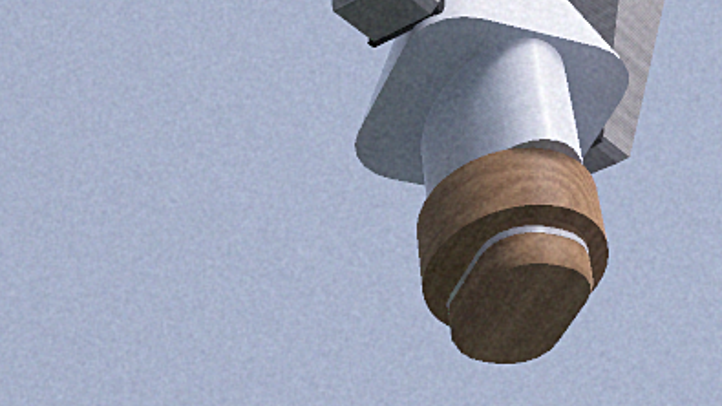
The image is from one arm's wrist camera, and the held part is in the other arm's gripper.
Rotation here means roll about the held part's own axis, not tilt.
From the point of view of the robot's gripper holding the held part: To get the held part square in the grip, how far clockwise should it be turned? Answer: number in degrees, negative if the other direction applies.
-27.6

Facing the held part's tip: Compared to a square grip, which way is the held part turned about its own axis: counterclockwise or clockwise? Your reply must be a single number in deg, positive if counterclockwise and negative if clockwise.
27.6
